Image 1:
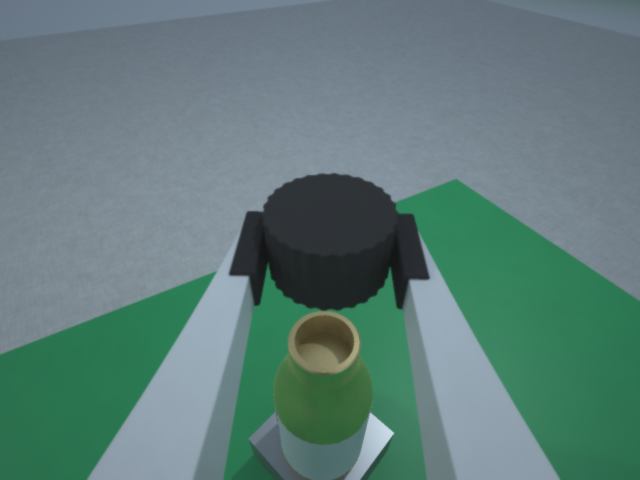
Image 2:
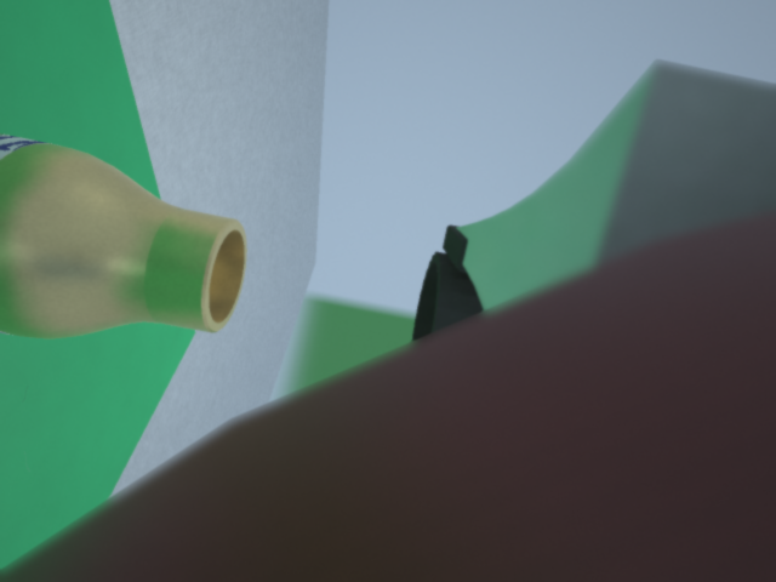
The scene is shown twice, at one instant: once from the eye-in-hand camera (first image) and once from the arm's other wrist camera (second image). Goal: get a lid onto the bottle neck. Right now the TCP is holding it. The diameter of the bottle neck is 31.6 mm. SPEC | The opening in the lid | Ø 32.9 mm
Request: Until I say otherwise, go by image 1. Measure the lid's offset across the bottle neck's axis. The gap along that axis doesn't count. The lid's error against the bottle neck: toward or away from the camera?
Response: Toward

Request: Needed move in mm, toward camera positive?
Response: -5.5 mm

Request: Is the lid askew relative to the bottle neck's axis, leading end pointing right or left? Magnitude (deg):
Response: right, 1 degree

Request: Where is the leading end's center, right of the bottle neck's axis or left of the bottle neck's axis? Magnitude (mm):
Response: right, 0.8 mm

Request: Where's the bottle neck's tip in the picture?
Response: (324, 339)

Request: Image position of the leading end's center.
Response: (328, 263)

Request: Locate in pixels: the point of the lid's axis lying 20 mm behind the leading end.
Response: (329, 214)

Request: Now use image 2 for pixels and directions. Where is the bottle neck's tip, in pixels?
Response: (228, 276)

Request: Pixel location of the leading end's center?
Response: (422, 323)

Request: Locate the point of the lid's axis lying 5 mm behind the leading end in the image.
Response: (441, 326)

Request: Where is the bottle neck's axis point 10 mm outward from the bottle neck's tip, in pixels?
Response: (264, 283)

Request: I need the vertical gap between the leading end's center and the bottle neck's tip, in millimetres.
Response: 54.4 mm

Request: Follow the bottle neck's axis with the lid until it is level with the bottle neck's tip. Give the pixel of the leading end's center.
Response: (220, 284)

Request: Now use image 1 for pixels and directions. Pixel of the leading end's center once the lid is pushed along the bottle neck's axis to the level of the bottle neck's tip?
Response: (325, 351)

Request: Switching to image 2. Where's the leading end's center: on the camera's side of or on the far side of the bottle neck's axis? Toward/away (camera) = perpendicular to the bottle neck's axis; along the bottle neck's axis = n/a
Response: camera's side

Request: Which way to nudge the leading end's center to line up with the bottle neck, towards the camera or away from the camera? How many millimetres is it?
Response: away, 5.0 mm

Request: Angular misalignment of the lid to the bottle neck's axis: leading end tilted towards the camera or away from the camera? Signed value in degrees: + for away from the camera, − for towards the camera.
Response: -1
